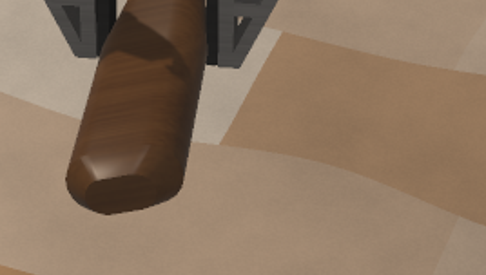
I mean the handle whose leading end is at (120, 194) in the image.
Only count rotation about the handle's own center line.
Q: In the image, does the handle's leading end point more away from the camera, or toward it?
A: Toward

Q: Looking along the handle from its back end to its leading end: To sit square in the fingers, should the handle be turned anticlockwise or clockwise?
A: Anticlockwise
